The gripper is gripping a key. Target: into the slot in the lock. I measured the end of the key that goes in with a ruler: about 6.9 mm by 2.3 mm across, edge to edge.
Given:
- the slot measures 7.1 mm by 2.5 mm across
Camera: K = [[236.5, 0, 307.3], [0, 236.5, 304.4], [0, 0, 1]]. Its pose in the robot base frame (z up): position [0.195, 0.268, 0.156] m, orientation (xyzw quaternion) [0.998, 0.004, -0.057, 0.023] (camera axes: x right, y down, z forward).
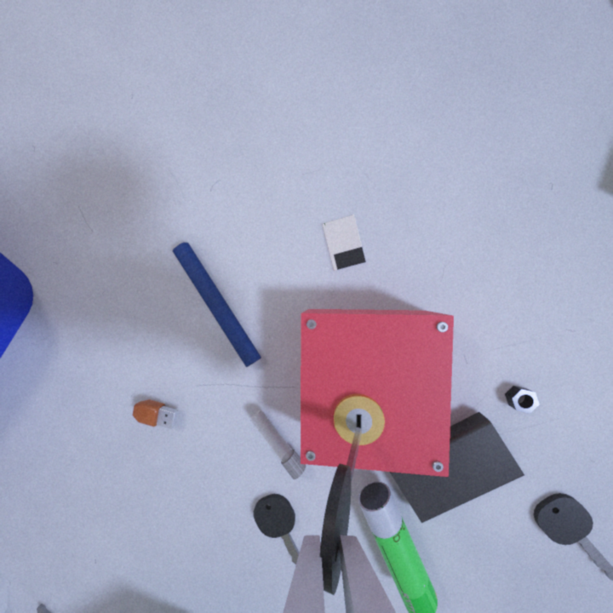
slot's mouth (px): [358, 421]
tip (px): [359, 430]
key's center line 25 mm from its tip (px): [350, 470]
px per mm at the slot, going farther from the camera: 2.0
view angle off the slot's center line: 29 degrees
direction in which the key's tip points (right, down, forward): [0.35, -0.13, 0.93]
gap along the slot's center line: 1 mm
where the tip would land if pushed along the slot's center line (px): [359, 428]
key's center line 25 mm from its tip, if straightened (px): [366, 467]
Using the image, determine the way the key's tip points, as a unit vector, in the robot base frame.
[0.24, 0.09, -0.97]
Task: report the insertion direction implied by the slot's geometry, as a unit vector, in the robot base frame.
[0.00, 0.00, -1.00]
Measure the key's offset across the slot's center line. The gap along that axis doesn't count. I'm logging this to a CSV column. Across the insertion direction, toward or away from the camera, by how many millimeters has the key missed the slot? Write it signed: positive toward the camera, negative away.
-4
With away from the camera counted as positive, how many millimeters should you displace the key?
-4 mm
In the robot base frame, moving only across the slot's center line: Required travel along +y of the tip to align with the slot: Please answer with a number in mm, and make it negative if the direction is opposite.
+4
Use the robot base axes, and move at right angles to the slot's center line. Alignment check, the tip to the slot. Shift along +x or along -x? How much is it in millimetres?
0 mm
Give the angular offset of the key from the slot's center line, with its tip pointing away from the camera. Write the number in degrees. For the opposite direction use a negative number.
-2
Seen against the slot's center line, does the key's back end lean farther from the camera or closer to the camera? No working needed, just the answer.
farther
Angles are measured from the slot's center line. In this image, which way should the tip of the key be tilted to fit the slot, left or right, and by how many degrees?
Left, 15 degrees
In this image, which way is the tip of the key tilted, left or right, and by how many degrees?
Right, 15 degrees
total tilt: 15 degrees
